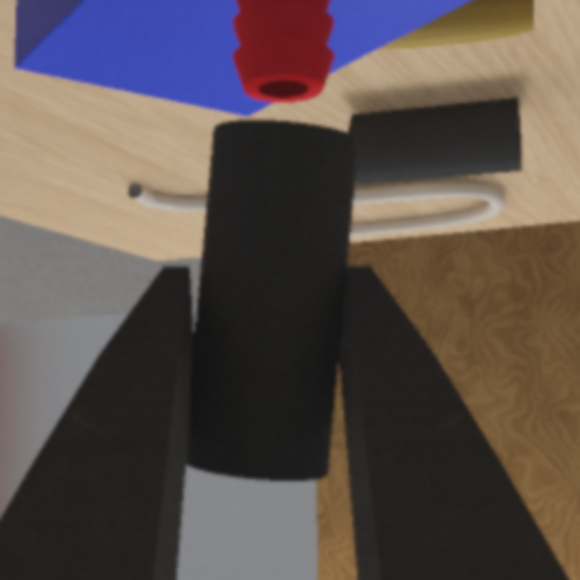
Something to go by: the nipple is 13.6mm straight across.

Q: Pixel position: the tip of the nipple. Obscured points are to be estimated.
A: (283, 89)

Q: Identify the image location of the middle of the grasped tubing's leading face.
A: (286, 134)

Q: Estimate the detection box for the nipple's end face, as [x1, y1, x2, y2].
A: [243, 74, 323, 103]

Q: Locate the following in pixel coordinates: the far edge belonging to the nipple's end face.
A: (283, 103)

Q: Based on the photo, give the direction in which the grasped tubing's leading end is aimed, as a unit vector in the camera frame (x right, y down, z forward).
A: [0.09, -1.00, -0.01]

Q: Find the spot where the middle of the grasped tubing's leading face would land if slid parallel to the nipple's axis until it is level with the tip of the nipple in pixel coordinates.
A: (286, 83)

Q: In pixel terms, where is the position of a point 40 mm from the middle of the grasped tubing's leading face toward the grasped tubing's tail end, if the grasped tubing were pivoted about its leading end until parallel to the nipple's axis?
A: (287, 447)

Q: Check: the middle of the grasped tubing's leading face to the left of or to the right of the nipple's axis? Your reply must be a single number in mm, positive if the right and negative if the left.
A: 0.3

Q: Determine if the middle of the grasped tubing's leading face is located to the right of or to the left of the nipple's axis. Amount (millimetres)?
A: Right, 0.3 mm

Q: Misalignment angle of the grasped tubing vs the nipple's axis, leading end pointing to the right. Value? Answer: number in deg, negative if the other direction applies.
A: 5

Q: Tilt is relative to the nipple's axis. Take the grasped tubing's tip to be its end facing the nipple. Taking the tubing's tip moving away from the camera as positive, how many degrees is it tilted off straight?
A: -8°

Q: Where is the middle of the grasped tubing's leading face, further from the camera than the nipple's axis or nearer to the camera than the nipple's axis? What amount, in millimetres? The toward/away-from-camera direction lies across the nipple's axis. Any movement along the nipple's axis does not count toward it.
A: Nearer, 2.2 mm

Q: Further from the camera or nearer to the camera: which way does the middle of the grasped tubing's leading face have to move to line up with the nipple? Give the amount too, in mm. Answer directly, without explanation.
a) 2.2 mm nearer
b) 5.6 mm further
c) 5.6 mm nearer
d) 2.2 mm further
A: d
